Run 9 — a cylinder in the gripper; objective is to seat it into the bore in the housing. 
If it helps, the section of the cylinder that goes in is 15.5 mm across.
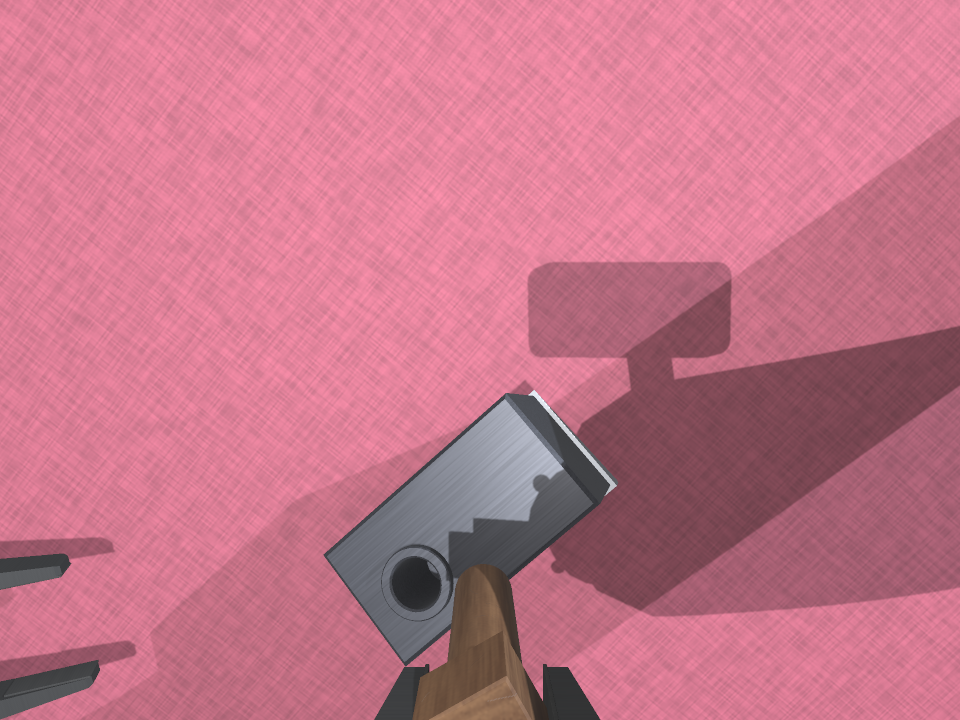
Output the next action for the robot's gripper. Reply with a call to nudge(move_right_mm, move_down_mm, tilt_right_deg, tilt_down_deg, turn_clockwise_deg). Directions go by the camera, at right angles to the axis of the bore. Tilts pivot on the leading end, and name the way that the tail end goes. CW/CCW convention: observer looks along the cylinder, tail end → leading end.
nudge(-28.3, 5.4, -13, -4, 0)
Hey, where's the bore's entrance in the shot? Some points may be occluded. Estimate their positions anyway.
x=415, y=584
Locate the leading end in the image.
x=483, y=592
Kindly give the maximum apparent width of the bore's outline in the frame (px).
52 px
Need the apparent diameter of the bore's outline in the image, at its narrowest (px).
48 px
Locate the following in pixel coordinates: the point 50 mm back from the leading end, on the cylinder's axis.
x=484, y=673
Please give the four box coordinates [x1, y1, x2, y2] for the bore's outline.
[391, 558, 439, 610]
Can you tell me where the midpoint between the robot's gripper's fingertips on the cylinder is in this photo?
x=486, y=690
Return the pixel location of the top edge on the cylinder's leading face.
x=483, y=564
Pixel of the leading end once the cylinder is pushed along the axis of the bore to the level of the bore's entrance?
x=503, y=571
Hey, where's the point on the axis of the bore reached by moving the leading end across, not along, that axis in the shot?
x=385, y=606
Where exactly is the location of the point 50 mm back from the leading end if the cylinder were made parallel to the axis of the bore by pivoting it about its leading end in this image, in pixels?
x=427, y=653
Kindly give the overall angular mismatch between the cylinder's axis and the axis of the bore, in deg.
14°
